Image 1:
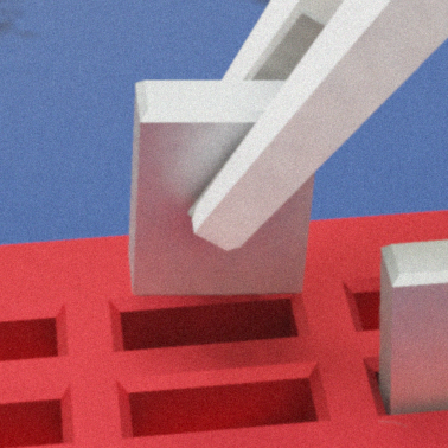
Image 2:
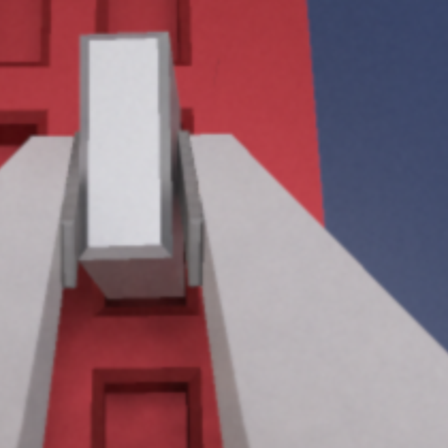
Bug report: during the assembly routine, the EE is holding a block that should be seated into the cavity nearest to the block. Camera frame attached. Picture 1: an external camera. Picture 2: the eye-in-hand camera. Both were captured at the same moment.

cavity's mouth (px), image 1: (208, 316)
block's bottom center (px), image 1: (214, 279)
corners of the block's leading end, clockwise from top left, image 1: (136, 264), (286, 263), (292, 293), (139, 296)
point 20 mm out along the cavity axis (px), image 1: (202, 175)
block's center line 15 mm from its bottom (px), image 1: (221, 177)
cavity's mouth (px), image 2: (144, 208)
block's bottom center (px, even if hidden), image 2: (145, 202)
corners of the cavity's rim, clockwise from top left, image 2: (105, 119), (182, 118), (187, 303), (104, 304)
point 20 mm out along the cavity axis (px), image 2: (146, 149)
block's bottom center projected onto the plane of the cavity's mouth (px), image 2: (145, 216)
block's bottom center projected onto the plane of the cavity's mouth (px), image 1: (215, 315)

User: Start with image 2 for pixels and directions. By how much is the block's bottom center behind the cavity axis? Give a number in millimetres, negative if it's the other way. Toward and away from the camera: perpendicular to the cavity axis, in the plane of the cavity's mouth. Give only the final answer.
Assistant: -0.9

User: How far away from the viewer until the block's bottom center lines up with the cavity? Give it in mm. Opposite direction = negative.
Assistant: 0.9

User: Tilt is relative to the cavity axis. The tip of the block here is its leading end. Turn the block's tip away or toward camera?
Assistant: toward

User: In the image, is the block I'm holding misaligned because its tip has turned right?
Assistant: Yes

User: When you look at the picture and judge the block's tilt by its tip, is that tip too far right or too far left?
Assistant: The tip is too far right.

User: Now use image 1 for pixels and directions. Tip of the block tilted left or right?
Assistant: Left

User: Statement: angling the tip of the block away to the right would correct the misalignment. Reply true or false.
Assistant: true

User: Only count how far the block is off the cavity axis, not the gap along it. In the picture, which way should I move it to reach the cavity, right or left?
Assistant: left

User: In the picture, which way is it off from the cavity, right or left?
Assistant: right

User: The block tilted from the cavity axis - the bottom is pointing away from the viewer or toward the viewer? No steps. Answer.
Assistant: away

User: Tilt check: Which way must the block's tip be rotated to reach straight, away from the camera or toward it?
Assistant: The tip must be rotated 4° toward the camera.
